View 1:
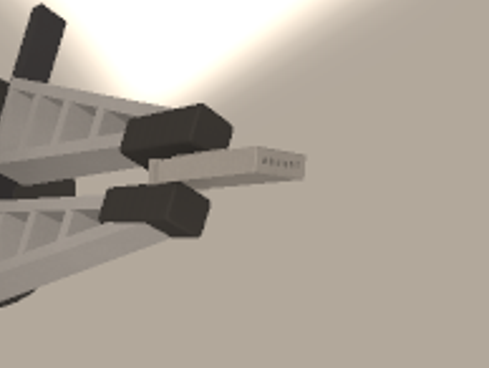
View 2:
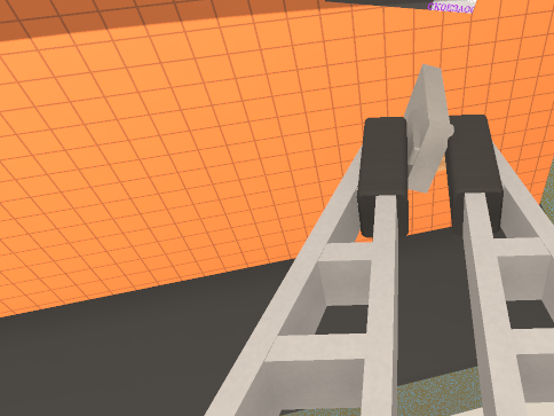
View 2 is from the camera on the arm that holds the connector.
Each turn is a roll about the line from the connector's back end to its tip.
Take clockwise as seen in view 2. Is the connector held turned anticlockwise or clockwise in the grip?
clockwise

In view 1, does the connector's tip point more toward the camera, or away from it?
toward
